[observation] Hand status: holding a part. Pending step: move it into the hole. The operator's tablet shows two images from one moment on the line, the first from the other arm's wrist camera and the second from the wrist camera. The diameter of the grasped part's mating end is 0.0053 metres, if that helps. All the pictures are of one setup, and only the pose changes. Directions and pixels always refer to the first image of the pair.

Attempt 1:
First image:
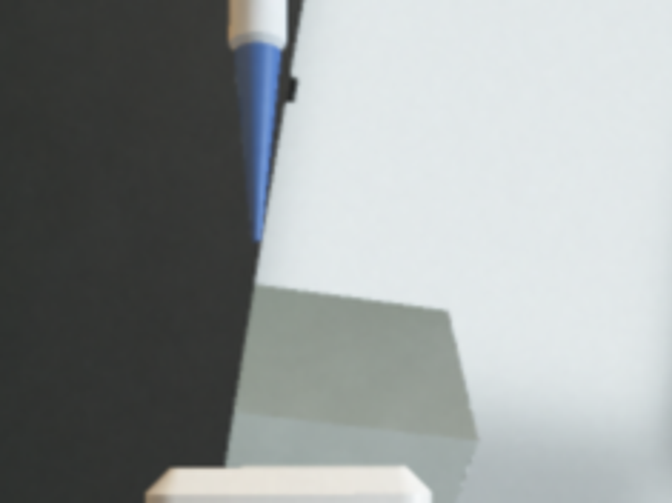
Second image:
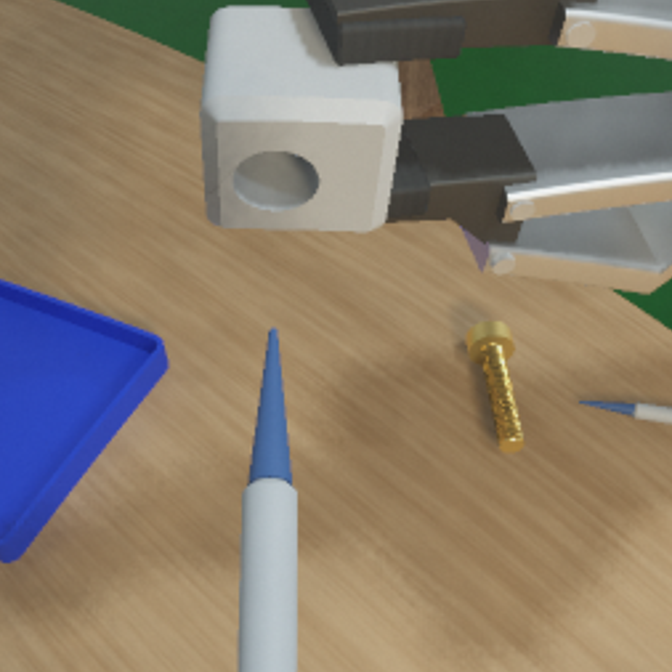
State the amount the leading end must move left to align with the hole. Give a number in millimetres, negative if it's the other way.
-2.6
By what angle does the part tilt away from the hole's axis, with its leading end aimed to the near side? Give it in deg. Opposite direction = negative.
0
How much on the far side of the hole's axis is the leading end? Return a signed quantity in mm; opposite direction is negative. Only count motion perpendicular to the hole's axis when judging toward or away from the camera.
-0.1
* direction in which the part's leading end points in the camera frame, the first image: [0.01, 1.00, -0.05]
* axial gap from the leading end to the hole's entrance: 24.8 mm

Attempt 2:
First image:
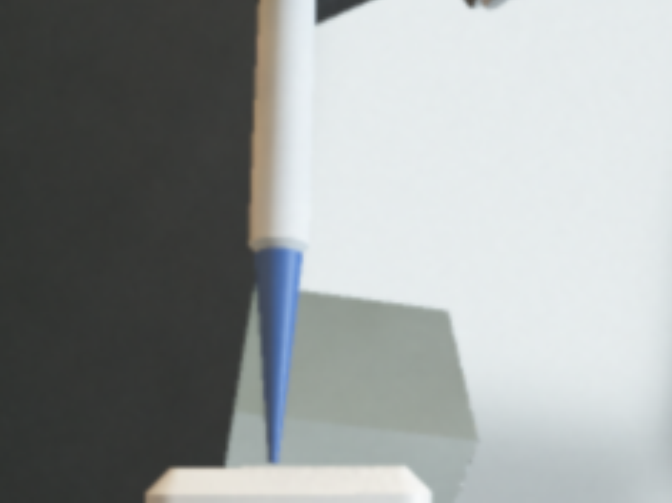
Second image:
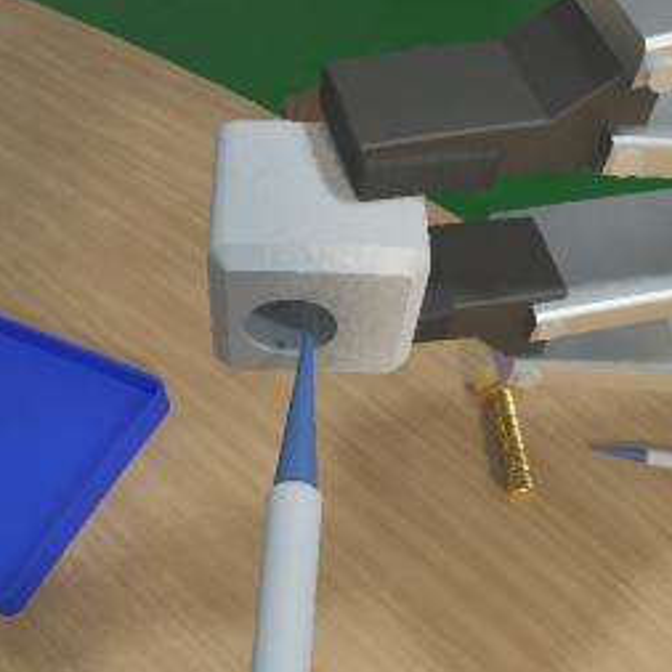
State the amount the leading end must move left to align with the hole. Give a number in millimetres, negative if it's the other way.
-0.8
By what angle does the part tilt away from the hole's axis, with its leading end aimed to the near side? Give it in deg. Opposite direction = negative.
4
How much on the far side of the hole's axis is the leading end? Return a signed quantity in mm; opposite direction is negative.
-2.3
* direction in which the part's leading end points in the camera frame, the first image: [-0.02, 0.99, -0.13]
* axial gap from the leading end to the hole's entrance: 0.6 mm

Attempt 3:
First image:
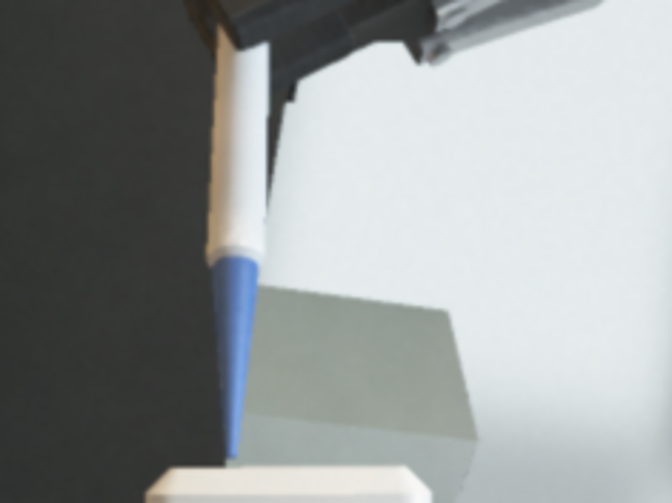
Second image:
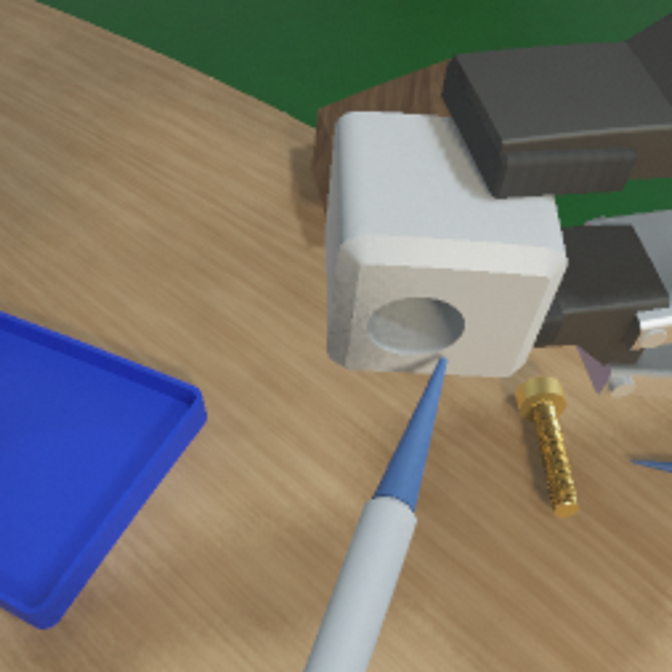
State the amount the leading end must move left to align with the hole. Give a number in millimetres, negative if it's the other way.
-5.2
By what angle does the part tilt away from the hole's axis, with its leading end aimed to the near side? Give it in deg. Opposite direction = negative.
19
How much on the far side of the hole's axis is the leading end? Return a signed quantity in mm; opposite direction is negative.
-4.1
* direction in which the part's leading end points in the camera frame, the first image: [0.01, 0.92, -0.38]
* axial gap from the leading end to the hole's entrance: 1.2 mm
